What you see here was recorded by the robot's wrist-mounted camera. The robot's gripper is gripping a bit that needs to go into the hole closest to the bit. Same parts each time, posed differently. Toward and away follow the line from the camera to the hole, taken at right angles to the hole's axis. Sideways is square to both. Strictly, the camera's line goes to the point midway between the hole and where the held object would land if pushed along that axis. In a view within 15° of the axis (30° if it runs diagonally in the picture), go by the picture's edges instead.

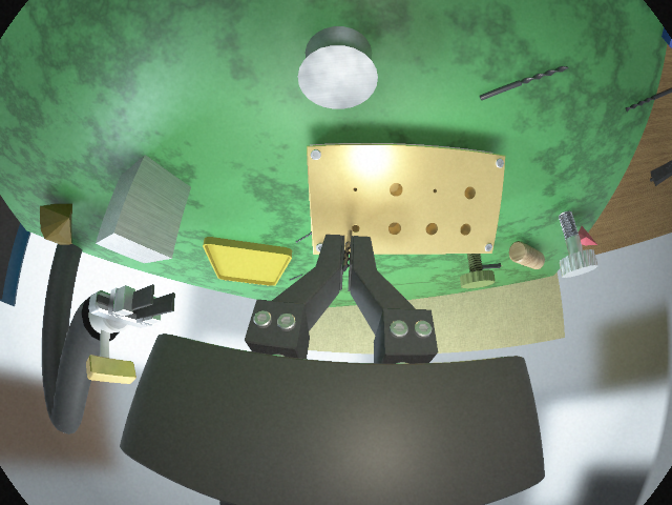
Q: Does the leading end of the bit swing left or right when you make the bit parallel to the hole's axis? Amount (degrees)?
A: 1° left
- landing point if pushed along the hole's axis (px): (349, 232)

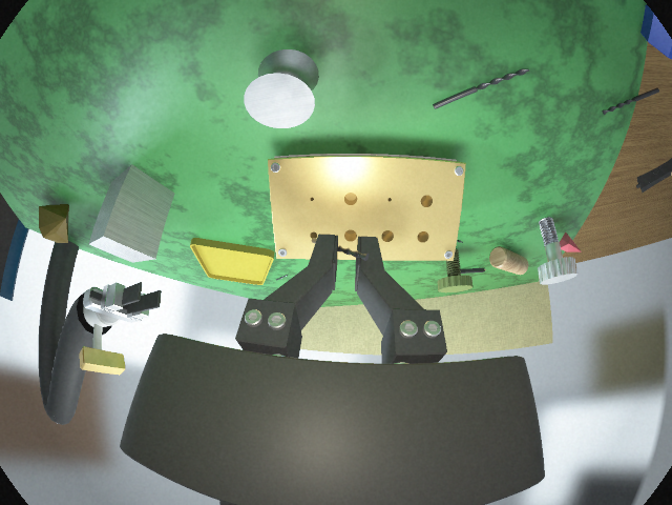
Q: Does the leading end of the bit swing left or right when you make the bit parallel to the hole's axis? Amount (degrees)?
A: 21° right
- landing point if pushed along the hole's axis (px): (316, 233)
